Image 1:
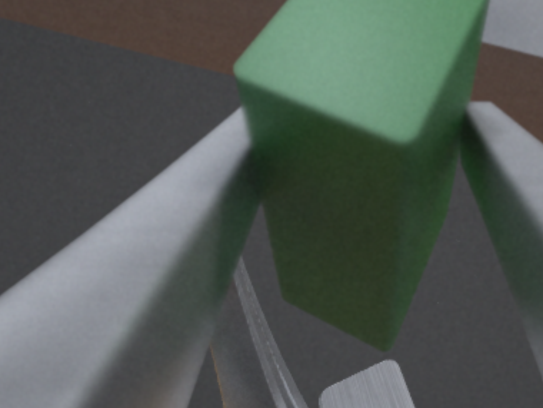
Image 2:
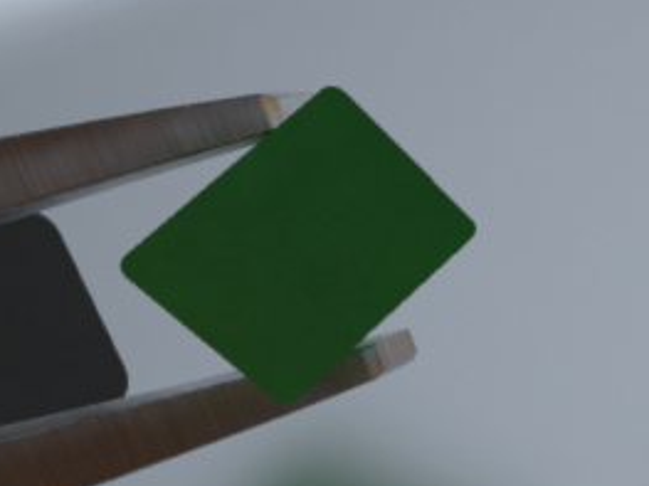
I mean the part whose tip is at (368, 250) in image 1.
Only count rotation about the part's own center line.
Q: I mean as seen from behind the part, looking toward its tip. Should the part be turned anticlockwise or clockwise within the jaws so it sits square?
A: anticlockwise
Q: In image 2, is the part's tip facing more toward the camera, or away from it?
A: toward
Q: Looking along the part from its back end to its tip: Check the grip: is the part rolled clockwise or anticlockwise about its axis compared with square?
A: clockwise
